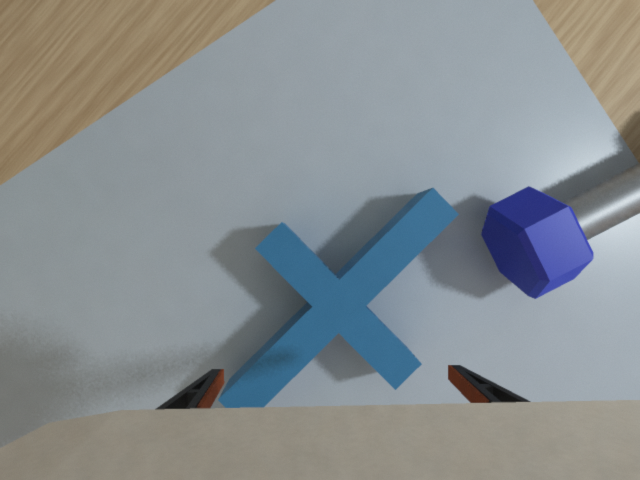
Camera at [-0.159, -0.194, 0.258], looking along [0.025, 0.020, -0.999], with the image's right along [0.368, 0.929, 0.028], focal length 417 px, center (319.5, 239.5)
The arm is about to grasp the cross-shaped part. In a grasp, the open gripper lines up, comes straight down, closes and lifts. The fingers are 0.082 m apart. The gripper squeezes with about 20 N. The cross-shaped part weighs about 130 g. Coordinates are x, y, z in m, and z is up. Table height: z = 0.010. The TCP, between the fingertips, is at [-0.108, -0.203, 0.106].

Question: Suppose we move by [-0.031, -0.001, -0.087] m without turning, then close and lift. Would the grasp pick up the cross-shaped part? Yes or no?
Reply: No

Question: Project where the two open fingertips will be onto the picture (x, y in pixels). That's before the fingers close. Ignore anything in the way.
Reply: [232, 273] and [375, 272]
